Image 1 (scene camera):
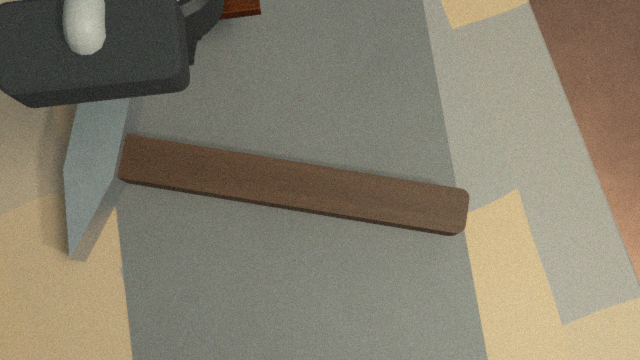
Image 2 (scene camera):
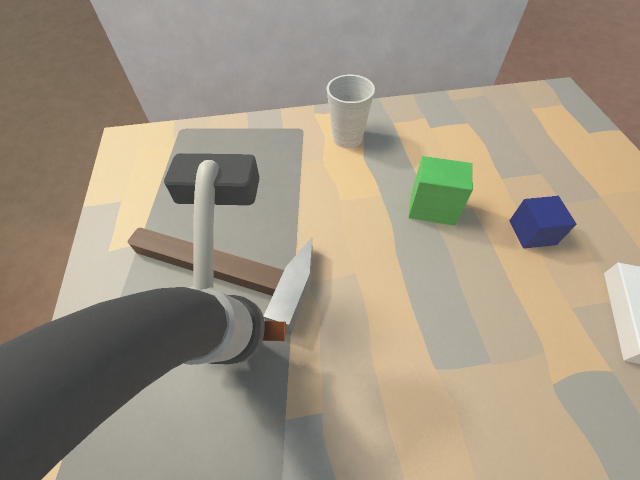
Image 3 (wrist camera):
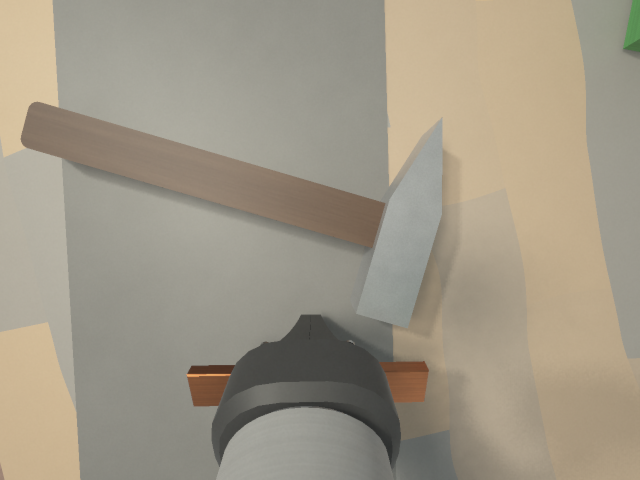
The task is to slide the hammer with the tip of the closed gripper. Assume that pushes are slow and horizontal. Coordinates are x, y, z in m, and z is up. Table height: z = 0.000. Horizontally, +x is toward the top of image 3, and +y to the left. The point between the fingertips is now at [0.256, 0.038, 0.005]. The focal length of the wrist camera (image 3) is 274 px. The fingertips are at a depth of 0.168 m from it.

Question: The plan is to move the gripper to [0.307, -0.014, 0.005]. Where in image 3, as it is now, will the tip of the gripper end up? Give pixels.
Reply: [396, 233]

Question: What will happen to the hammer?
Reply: It slides, and turns counterclockwise by about 35° (seen from above).
